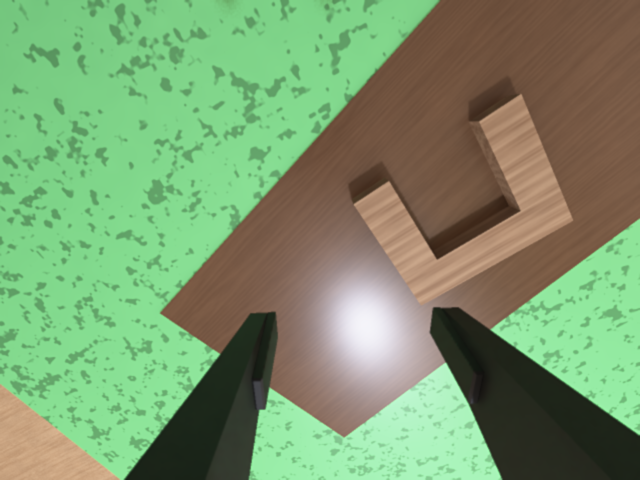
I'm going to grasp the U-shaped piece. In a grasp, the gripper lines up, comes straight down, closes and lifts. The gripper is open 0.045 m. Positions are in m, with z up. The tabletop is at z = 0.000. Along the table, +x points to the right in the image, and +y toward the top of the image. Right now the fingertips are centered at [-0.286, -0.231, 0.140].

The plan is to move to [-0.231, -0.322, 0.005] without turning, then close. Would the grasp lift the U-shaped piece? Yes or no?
No

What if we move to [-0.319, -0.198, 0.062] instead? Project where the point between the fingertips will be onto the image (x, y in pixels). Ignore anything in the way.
[268, 168]

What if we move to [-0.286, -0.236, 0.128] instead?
[346, 312]

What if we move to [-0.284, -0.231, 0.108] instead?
[348, 272]

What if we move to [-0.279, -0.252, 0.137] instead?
[371, 367]
